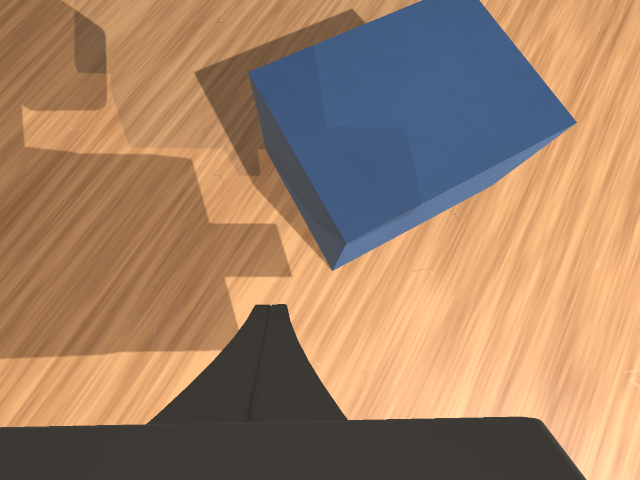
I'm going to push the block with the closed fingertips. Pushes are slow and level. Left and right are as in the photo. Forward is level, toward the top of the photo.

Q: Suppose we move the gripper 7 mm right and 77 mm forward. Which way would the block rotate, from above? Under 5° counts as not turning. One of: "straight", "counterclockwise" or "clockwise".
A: clockwise

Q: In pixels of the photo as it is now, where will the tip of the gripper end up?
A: [299, 90]

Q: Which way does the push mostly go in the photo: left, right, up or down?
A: up

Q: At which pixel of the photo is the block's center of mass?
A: [392, 139]
